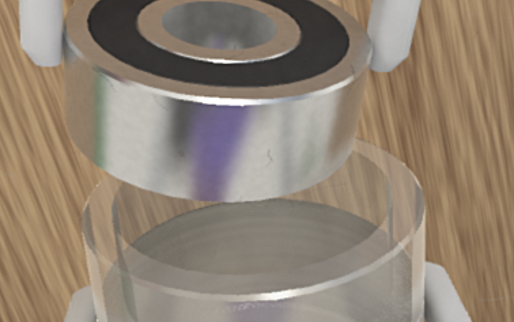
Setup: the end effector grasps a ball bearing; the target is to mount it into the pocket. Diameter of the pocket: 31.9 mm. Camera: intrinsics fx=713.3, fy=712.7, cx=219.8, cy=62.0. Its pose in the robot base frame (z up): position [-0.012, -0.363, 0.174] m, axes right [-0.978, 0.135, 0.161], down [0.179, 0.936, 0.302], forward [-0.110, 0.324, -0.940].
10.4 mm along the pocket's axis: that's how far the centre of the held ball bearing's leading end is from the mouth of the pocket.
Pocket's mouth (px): [250, 191]
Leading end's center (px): [211, 111]
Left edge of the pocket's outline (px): [112, 202]
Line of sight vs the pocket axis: 61°
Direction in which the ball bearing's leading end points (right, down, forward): [-0.08, 0.89, 0.46]
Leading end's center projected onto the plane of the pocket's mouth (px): [219, 195]

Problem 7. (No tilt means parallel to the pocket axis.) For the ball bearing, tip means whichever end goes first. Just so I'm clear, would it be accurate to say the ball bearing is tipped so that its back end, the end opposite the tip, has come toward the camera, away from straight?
Yes

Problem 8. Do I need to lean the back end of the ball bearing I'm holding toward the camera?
No.

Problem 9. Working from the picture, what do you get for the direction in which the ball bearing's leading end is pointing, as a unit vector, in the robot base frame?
[0.19, 0.97, -0.17]

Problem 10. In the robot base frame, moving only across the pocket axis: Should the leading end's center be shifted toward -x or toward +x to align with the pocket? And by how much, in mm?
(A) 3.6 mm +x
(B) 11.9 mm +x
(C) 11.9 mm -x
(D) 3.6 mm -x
D

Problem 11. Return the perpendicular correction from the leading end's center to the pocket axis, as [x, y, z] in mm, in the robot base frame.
[-3.6, 0.2, 0.3]

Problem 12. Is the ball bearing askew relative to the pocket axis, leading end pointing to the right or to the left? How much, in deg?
Left, 9°

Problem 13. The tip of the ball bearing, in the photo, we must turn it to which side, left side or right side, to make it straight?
right
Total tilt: 13°
